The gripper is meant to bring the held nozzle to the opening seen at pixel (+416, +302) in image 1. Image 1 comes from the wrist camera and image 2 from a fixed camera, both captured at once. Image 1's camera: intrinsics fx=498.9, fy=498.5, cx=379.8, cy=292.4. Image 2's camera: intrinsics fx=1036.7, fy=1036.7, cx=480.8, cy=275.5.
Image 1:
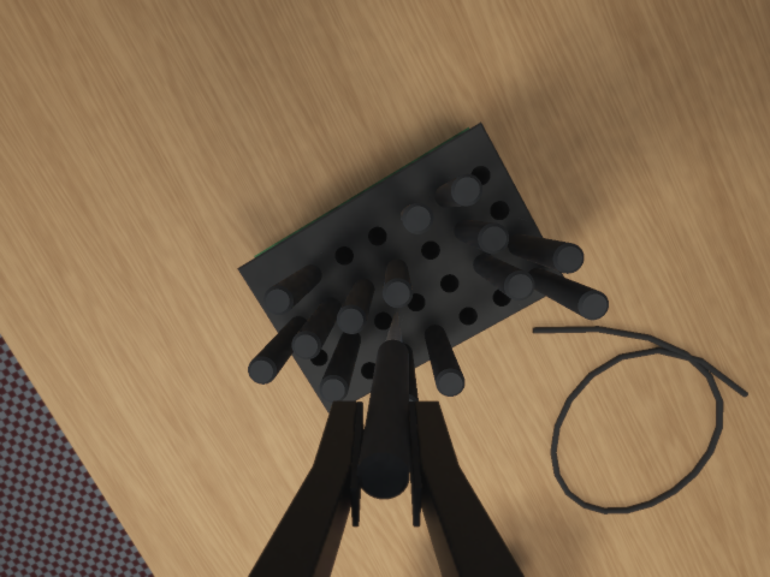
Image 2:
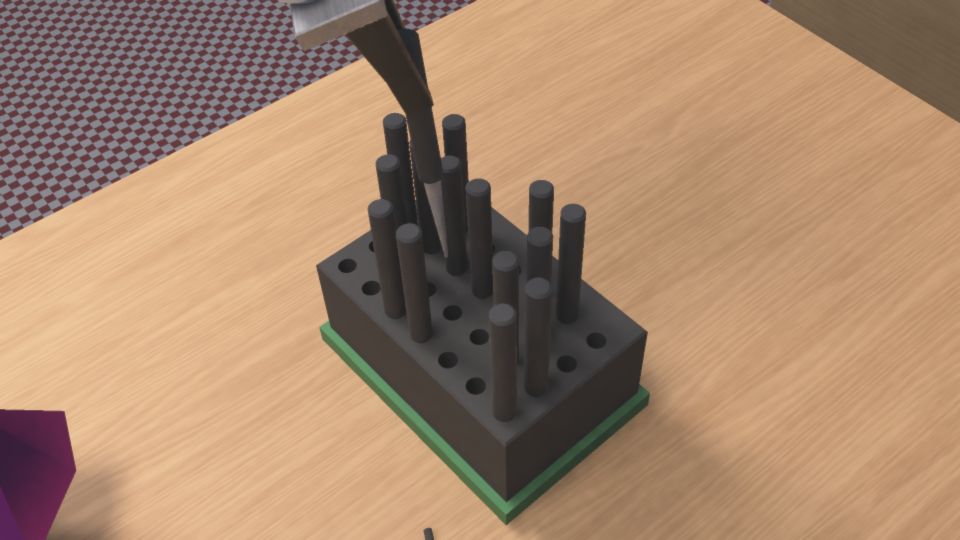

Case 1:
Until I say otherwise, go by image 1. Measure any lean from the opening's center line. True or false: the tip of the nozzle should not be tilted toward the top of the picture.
True
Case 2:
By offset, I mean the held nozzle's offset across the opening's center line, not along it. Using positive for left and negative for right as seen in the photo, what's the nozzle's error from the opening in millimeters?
+8.6 mm
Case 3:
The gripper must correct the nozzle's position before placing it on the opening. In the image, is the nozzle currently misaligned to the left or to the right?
To the left
